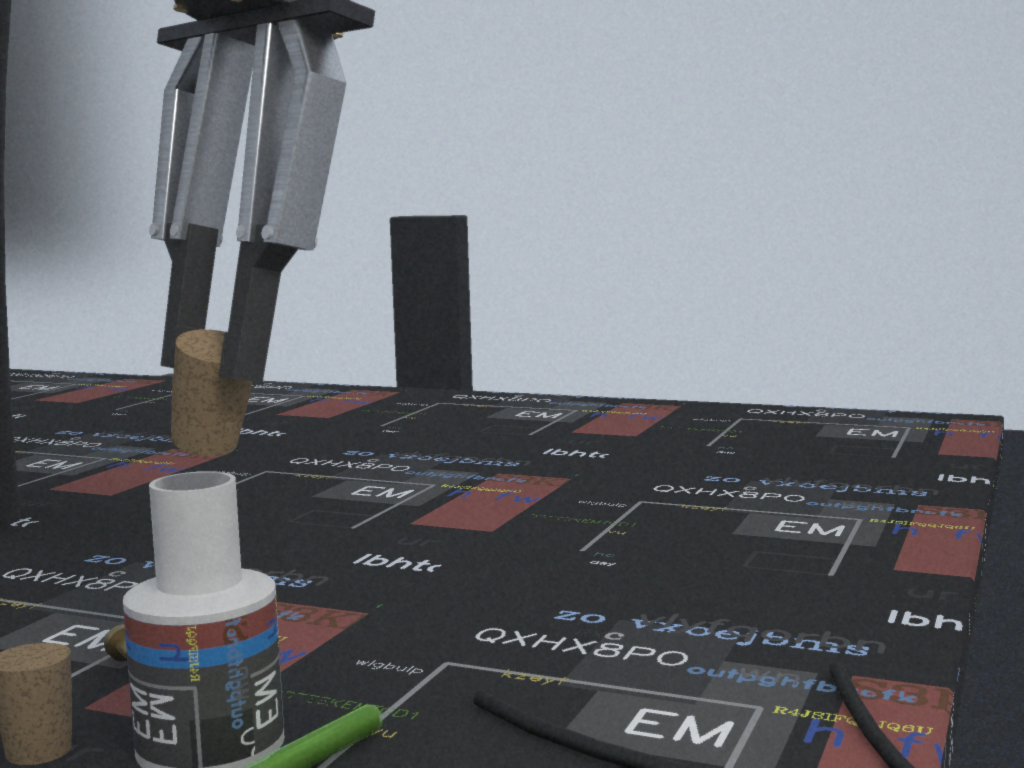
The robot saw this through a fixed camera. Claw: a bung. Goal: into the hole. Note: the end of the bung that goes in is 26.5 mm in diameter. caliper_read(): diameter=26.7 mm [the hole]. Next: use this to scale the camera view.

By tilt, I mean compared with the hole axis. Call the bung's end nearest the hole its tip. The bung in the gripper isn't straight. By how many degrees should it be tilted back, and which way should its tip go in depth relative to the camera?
17°, tip toward the camera

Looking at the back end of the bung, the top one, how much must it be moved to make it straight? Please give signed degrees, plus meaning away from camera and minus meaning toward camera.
+17°

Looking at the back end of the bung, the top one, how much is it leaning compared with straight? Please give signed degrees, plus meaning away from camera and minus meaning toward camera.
-17°

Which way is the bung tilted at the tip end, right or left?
Left

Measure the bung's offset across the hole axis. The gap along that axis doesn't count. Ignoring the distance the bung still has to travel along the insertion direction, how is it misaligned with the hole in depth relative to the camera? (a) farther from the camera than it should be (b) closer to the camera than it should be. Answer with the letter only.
b

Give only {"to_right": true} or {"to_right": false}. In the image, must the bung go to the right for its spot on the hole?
{"to_right": false}

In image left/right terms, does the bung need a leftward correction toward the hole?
Yes
